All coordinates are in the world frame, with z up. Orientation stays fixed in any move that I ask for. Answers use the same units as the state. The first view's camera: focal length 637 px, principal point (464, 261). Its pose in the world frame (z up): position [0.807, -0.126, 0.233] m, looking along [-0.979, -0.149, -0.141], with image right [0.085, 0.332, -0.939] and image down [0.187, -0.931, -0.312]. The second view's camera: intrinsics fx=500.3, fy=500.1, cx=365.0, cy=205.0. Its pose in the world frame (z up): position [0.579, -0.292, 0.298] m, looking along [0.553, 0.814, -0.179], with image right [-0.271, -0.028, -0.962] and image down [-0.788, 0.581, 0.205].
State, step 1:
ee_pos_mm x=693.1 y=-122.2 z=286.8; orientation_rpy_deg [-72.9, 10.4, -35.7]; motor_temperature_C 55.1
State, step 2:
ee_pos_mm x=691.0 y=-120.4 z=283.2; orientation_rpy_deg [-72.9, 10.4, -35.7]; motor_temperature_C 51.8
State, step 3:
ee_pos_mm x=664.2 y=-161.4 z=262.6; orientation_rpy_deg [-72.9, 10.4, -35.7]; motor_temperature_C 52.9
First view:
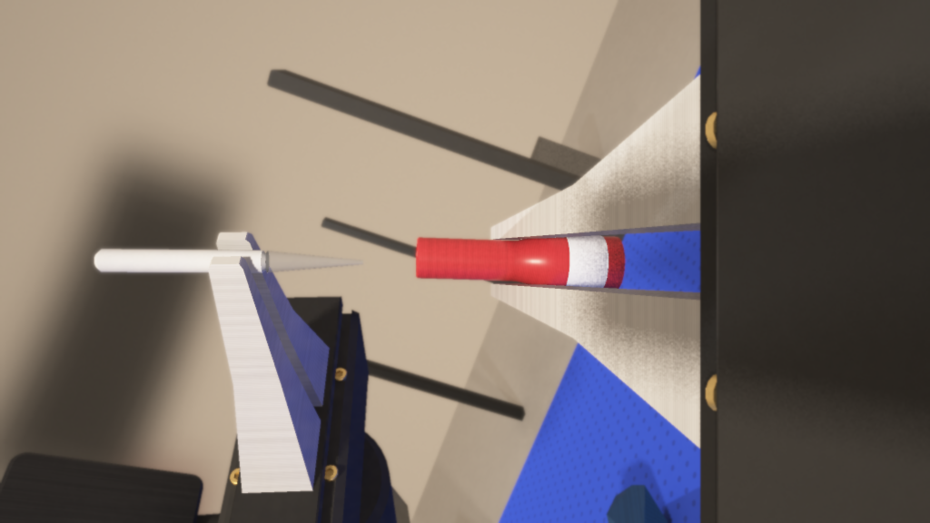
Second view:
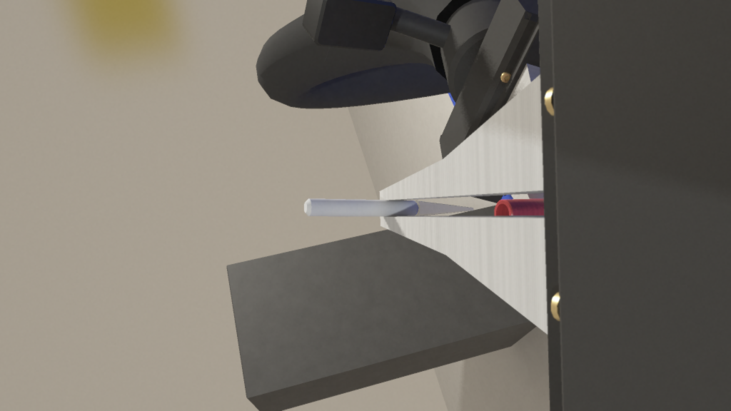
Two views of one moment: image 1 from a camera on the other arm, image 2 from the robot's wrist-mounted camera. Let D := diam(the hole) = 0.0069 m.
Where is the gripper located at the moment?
x=664.2 y=-161.4 z=262.6

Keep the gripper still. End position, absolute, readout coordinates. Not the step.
x=664.2 y=-161.4 z=262.6

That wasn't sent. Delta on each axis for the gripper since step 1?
x=-28.9 y=-39.2 z=-24.2

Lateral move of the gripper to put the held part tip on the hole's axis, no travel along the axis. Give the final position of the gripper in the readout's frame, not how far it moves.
x=662.8 y=-160.2 z=263.0
